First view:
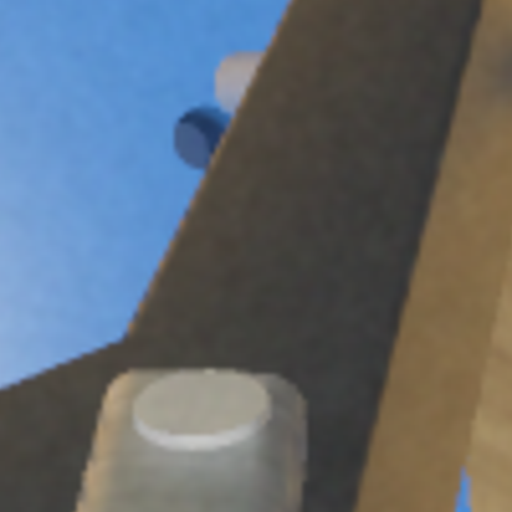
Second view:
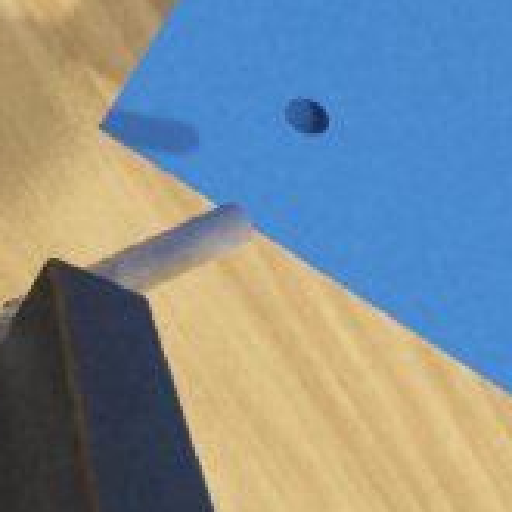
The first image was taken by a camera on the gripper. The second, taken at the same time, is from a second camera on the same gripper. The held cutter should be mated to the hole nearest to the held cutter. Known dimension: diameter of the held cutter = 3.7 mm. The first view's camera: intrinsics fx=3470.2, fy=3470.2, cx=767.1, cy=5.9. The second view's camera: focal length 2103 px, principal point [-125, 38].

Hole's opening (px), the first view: [205, 138]
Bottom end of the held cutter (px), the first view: [238, 84]
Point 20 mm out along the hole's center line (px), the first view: [252, 113]
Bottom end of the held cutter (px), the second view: [237, 223]
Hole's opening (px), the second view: [306, 117]
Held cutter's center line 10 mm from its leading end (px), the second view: [153, 261]
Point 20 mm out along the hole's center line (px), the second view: [219, 271]
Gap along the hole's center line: 12.5 mm
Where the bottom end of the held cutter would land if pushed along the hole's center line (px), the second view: [291, 129]
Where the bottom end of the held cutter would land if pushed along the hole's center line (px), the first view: [210, 101]
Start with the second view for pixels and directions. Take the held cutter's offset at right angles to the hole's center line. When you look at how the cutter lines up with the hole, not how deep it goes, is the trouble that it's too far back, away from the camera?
Yes
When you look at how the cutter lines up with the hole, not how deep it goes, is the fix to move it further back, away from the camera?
No
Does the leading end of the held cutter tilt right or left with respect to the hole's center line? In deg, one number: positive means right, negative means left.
24
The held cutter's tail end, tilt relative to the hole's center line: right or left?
Left
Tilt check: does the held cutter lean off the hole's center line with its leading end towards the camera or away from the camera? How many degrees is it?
7 degrees away
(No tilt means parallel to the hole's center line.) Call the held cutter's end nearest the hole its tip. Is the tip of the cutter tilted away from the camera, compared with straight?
Yes
